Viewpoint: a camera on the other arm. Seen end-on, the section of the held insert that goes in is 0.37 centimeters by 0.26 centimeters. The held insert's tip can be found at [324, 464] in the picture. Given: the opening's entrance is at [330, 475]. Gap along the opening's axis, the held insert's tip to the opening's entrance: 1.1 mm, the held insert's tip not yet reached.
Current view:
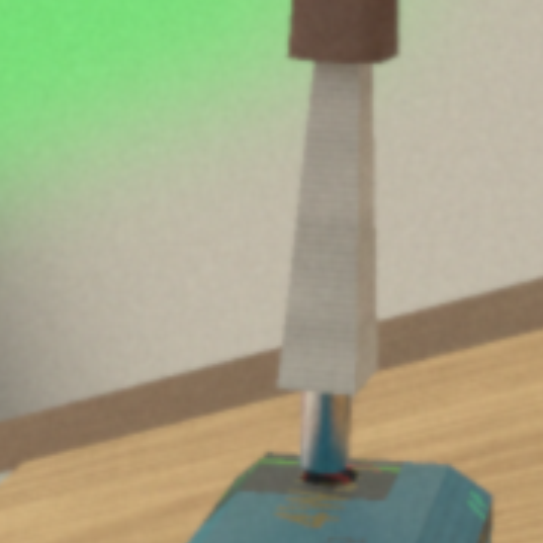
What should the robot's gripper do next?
Turn the held insert 3° counterclockwise, as seen from its rear end. Shift the held insert 1.7 mm farther from the camera. Then guide it straight in.
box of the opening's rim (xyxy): [300, 465, 358, 486]
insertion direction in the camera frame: [-0.02, 0.98, 0.18]
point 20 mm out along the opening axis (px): [337, 120]
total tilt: 2°
